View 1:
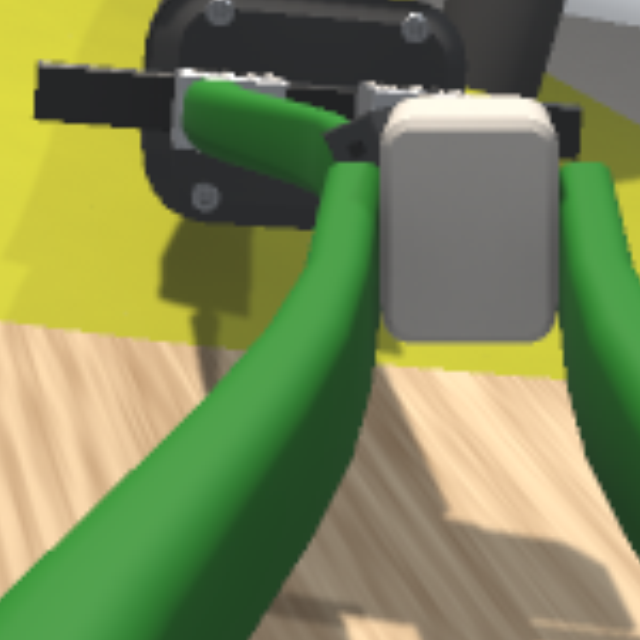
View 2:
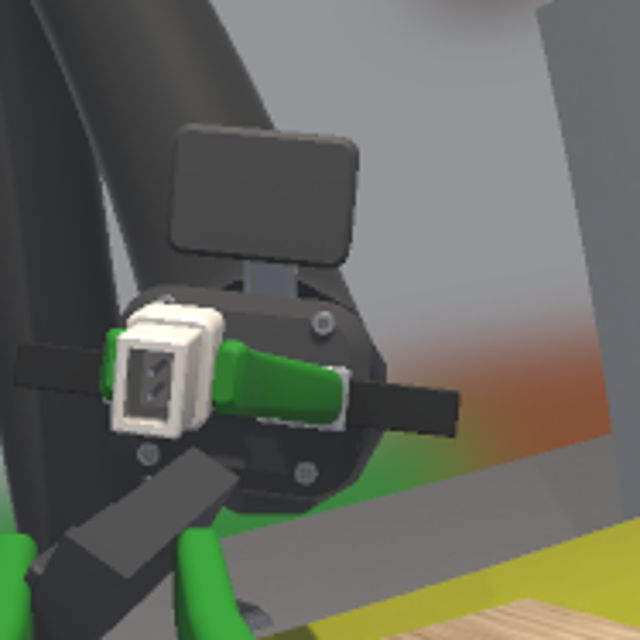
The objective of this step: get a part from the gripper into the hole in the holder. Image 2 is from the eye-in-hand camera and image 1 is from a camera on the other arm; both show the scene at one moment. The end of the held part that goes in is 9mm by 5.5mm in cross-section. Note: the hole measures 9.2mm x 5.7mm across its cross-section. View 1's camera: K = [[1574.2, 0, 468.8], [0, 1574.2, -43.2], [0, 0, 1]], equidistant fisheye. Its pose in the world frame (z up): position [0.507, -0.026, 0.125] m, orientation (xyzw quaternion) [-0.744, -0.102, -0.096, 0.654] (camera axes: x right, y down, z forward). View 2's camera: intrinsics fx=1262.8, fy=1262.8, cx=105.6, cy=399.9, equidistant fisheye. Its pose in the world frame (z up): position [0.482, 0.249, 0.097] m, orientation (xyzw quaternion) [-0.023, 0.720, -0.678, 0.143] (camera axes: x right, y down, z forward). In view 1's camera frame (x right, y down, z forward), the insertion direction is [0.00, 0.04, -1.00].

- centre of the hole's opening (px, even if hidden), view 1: [469, 169]
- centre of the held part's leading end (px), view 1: [362, 162]
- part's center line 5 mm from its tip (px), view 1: [375, 158]
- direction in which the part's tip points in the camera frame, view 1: [-0.19, -0.04, -0.98]
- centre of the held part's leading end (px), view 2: [195, 497]
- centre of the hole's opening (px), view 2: [148, 387]
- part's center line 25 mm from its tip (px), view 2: [91, 585]
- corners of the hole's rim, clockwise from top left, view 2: [128, 347], [174, 352], [167, 426], [122, 421]
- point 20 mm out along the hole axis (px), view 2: [114, 417]
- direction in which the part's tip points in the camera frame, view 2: [0.40, -0.21, 0.89]
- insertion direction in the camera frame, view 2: [0.21, -0.17, 0.96]
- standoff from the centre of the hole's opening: 31.1 mm
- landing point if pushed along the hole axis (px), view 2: [231, 435]
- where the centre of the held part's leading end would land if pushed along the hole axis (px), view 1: [337, 225]
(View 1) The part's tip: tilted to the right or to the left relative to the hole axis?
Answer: left
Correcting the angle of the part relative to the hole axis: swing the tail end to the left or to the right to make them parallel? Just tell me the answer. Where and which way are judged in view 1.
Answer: left
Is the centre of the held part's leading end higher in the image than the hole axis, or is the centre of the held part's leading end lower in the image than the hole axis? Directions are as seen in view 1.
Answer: lower
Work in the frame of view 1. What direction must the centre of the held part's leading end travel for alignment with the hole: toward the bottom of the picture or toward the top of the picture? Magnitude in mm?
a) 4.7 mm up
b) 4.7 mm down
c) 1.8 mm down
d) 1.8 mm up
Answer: a
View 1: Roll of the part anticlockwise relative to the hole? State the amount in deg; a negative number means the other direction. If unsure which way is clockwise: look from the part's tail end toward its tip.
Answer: -25
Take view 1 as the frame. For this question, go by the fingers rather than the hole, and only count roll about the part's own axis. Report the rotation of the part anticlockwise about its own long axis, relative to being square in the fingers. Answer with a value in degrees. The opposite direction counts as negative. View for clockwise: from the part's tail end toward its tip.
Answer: -30
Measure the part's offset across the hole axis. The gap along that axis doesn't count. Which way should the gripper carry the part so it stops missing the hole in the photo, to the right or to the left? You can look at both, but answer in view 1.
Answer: It should carry it to the right.
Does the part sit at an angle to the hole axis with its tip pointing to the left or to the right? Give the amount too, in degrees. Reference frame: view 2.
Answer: right, 11 degrees
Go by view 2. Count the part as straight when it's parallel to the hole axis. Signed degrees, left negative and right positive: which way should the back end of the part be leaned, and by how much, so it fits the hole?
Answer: +11°
